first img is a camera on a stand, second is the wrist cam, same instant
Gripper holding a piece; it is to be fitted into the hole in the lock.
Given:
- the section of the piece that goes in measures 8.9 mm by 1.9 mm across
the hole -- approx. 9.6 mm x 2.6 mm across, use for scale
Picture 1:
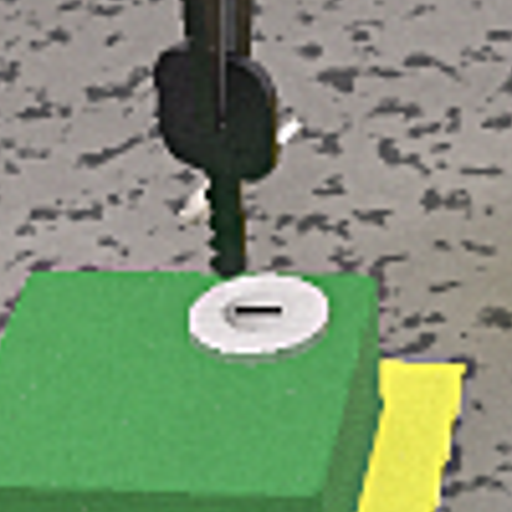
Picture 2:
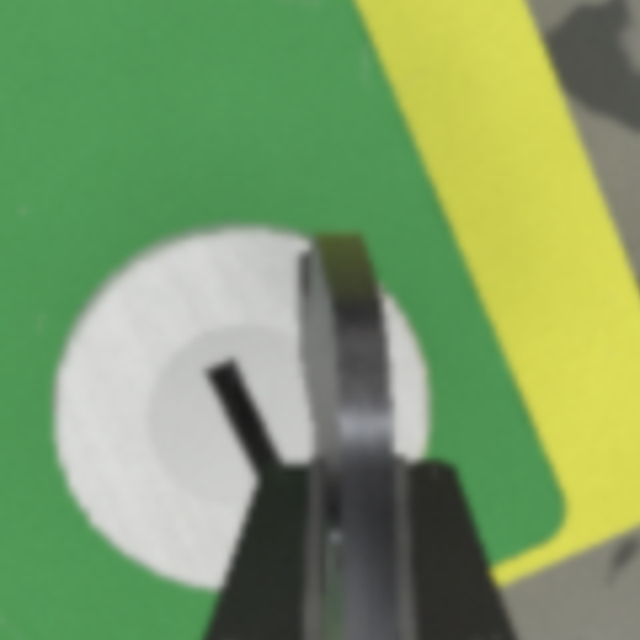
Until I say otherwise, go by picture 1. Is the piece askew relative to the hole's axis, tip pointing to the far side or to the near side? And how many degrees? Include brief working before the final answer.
Tip at (228, 276)
30 mm back along its center line: (219, 150)
If it were straight, that would be at (216, 147)
The difference has a component of 3.8 px to the near side
At about 2.49 px/mm, that's 3.8 / 2.49 = 1.5 mm
Its rear end leans asin(1.5 / 30) = 3° that way, so its tip points to the far side
=> Far side, 3 degrees
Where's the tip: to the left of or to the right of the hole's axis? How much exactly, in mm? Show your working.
Tip at (228, 276), hole at (258, 311)
Gap along the axis ≈ 2.9 mm
Pushed straight in, it lands at (229, 288)
Its miss has a component of 27.0 px left
Scale that way ≈ 4.87 px/mm
Offset = 27.0 / 4.87 = 5.5 mm
=> Left, 5.5 mm
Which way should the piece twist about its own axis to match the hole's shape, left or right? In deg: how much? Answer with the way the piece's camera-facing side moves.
Right, 22 degrees
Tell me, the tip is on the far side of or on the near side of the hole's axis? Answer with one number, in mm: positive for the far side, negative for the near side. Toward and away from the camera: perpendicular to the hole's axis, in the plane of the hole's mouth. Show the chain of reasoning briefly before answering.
Picture 1: tip at (228, 276), hole at (258, 311)
Picture 2: tip at (309, 294), hole at (244, 417)
Let g be the gap along the axis, d the offset away from picture 1's camera, and s the offset to the right in picture 1
s ≈ -5.5 mm
In picture 1 it looks 7.8 mm out along the axis: 0.85 g + 0.53 d = 7.8
In picture 2 it looks 6.7 mm across the axis (right is positive): 0.91 d + 0.42 s = 6.7
Solving: g = 3.0 mm, d = 9.9 mm
=> +9.9
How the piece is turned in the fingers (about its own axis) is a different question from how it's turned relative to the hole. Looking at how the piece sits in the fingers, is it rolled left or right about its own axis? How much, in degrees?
0 degrees
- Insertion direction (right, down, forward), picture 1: [0.13, 0.73, 0.67]
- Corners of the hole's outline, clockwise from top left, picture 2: (202, 370), (234, 356), (285, 464), (254, 478)
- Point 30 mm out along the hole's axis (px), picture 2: (275, 553)
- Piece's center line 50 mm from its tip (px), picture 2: (366, 557)
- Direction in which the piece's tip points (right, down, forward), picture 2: [-0.10, -0.40, 0.91]
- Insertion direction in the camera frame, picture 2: [-0.13, -0.35, 0.93]
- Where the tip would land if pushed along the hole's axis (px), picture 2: (305, 284)
